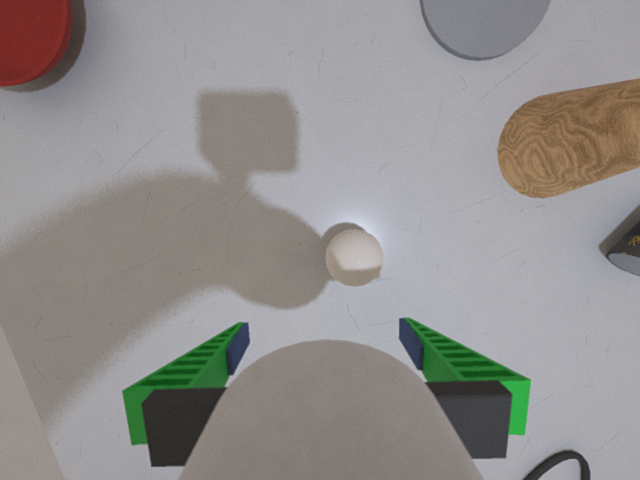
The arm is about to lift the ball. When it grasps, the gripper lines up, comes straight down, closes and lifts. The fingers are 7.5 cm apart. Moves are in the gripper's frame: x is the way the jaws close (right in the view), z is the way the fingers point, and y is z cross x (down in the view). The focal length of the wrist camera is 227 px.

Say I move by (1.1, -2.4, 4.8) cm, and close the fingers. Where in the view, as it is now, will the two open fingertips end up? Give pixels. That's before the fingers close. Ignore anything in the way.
(284, 262) and (391, 259)

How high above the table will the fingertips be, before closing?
2.3 cm

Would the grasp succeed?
Yes

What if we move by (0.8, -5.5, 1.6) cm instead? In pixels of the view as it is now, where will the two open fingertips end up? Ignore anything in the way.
(266, 219) and (405, 215)

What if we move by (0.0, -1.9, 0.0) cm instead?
(246, 296) and (399, 292)

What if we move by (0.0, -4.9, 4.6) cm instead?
(265, 227) and (376, 224)

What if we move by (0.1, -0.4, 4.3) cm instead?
(269, 293) and (378, 290)
